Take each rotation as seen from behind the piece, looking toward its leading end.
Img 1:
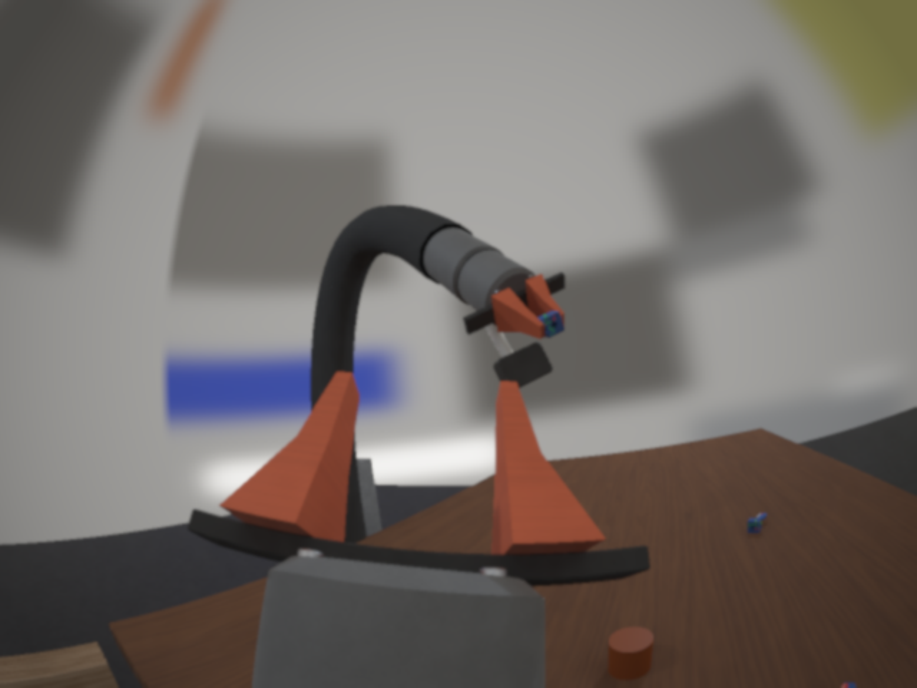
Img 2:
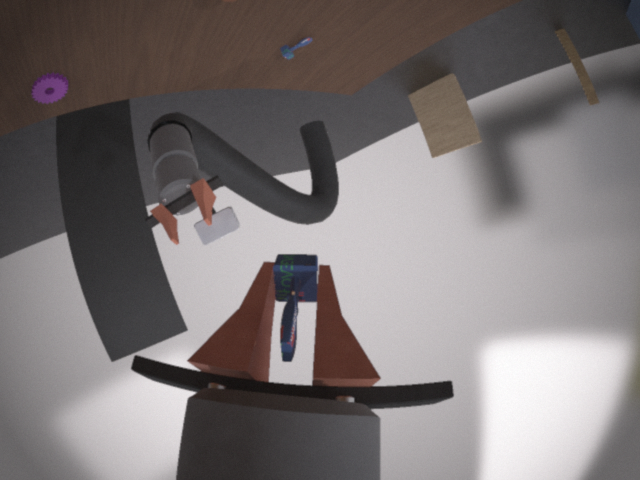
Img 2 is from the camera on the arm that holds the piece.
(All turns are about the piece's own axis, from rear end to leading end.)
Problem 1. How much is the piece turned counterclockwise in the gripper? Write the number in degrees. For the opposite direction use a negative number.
1.7
